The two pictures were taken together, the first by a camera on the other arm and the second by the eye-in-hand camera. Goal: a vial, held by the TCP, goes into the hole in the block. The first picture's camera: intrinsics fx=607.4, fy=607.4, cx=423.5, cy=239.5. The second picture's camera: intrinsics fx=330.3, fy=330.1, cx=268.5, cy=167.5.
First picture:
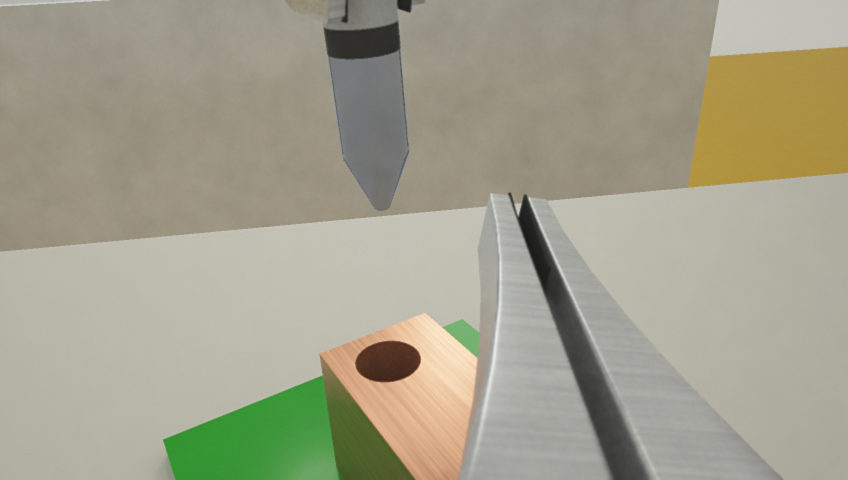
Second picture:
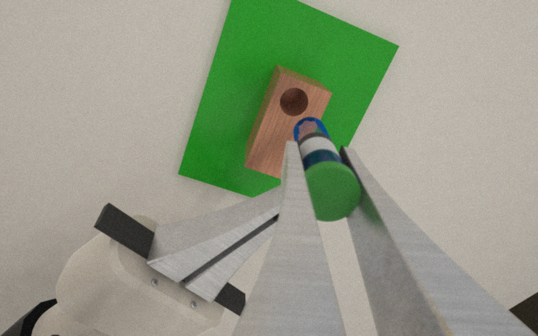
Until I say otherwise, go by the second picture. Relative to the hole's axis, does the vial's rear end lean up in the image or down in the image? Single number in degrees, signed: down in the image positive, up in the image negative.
0
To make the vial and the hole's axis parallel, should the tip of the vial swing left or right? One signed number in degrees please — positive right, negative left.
-3
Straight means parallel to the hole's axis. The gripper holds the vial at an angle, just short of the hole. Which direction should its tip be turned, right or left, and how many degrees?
Left, 3 degrees
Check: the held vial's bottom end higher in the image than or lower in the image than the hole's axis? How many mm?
Lower, 1.2 mm
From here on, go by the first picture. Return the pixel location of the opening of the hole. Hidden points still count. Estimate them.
(388, 360)
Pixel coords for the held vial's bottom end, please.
(382, 207)
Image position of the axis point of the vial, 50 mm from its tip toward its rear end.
(359, 13)
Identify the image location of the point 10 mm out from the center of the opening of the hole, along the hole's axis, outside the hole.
(385, 334)
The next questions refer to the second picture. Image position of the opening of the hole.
(294, 102)
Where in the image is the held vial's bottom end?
(306, 124)
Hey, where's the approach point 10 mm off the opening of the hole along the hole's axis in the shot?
(295, 105)
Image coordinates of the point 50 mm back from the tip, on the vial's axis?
(317, 157)
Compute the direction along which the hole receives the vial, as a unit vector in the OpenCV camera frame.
[-0.04, -0.40, 0.91]
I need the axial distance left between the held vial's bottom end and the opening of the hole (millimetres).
51.5 mm
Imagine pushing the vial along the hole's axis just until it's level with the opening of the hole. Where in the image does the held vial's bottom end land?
(296, 103)
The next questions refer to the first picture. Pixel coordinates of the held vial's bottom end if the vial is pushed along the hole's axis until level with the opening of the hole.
(394, 359)
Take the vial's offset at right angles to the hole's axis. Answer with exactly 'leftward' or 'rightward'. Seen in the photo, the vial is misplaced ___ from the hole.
rightward
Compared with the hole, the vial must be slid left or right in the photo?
Left
